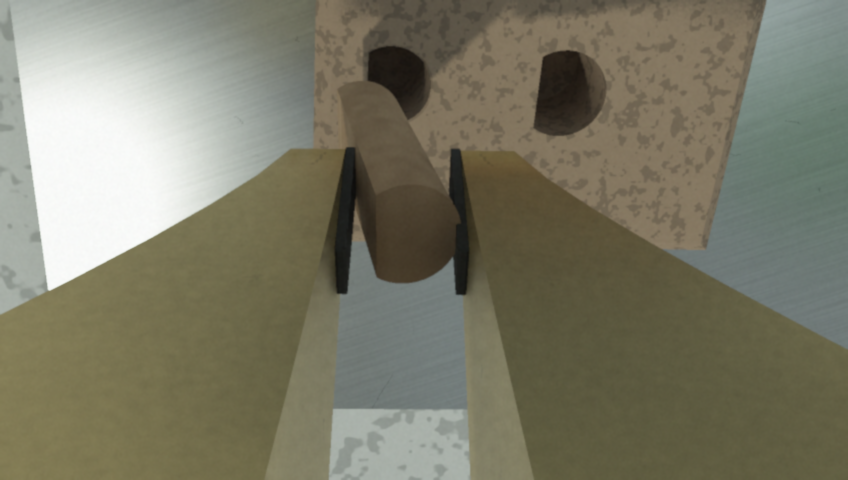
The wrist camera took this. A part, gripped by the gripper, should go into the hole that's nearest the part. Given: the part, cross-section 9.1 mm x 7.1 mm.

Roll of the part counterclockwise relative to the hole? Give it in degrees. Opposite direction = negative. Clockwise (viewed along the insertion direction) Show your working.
Across its tip, its midline runs from (329, 122) to (392, 119)
Matched to the hole, that would run from (329, 120) to (392, 120)
So it's rolled about 3° counterclockwise
Answer: 3

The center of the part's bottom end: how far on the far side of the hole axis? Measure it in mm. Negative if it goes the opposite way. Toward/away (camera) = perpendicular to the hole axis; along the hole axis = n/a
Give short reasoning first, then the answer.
Tip at (361, 120), hole at (391, 86)
Gap along the axis ≈ 7.1 mm
Pushed straight in, it lands at (359, 100)
Its miss has a component of 10.5 px away from the camera
Scale that way ≈ 8.2 px/mm
Offset = 10.5 / 8.2 = 1.3 mm
Answer: 1.3

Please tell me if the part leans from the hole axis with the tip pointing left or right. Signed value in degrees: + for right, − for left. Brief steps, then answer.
Tip at (361, 120)
20 mm back along its center line: (390, 192)
If it were straight, that would be at (365, 194)
The difference has a component of 24.3 px right
At about 11.06 px/mm, that's 24.3 / 11.06 = 2.2 mm
Its rear end leans asin(2.2 / 20) = 6° that way, so its tip points left
Answer: -6
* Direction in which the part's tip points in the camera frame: [-0.20, -0.44, 0.88]
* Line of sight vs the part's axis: 20°
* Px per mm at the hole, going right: 8.5
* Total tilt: 6°
